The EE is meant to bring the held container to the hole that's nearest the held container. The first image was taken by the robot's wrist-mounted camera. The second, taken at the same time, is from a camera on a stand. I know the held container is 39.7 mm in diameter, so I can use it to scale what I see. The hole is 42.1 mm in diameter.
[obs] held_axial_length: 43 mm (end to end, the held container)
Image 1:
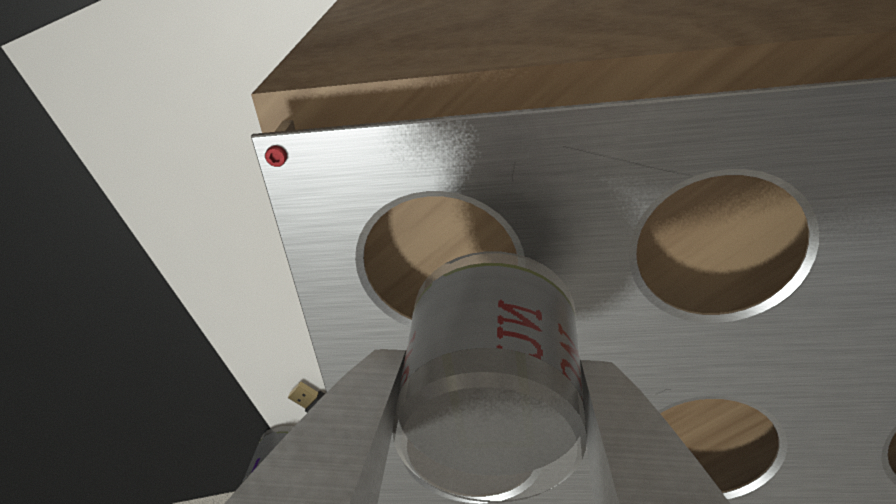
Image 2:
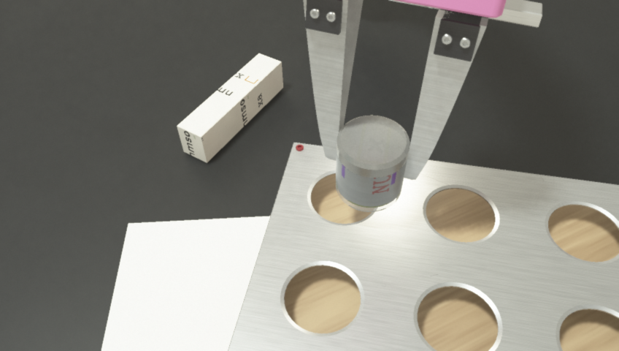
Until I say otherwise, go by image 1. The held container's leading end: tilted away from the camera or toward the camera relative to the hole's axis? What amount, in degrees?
toward, 3°
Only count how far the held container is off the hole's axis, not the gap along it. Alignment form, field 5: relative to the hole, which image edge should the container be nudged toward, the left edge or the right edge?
Left edge
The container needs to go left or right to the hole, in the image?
Left
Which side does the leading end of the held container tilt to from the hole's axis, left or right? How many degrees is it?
left, 1°
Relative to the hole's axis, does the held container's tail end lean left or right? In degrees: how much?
right, 1°
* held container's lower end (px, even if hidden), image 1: (494, 310)
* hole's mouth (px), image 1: (439, 267)
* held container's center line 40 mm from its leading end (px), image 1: (488, 437)
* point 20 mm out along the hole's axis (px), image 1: (430, 311)
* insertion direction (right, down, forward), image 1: [0.10, -0.54, 0.84]
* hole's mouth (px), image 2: (343, 196)
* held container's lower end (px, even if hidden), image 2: (368, 186)
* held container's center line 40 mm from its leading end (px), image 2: (373, 142)
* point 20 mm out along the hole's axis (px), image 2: (344, 175)
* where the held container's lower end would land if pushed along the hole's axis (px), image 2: (366, 203)
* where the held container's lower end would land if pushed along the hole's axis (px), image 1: (497, 274)
